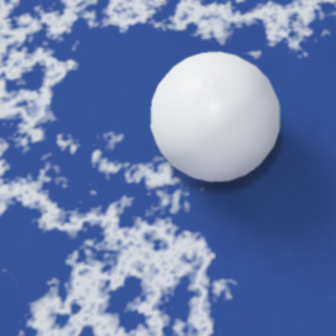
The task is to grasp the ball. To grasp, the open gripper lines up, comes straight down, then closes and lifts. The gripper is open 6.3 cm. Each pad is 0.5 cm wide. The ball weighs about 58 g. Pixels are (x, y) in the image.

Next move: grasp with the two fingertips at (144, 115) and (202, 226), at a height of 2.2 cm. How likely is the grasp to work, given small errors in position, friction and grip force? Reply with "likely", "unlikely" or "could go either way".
unlikely
